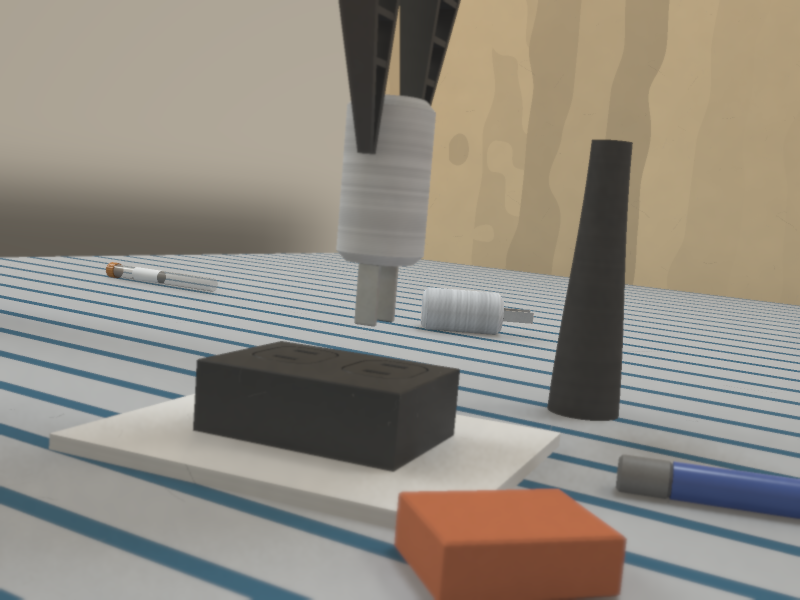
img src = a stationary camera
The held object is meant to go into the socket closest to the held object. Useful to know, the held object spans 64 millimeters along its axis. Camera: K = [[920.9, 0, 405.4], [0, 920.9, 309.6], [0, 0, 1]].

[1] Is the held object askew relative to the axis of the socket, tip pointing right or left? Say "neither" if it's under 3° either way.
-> neither
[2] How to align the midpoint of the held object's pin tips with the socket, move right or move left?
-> Right
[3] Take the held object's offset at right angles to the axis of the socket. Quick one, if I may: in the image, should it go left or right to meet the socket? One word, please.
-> right
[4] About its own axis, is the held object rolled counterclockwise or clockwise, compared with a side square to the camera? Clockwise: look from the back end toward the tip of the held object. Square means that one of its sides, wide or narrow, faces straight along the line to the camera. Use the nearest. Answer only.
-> Clockwise
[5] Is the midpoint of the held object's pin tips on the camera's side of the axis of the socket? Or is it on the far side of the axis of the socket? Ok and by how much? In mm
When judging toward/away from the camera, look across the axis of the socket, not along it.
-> 2 mm to the far side
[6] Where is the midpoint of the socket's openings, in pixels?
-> (385, 369)
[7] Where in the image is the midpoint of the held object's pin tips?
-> (374, 323)
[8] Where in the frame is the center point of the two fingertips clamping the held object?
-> (387, 157)
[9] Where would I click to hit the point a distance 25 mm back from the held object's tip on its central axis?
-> (381, 237)
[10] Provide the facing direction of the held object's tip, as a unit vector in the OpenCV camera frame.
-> [-0.08, 0.99, 0.12]
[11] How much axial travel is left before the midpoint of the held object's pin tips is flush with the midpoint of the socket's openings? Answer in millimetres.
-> 13 mm
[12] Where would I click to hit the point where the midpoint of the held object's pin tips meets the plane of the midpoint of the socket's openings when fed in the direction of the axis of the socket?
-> (371, 366)
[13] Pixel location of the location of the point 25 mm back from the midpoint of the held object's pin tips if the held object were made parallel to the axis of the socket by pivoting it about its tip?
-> (381, 237)
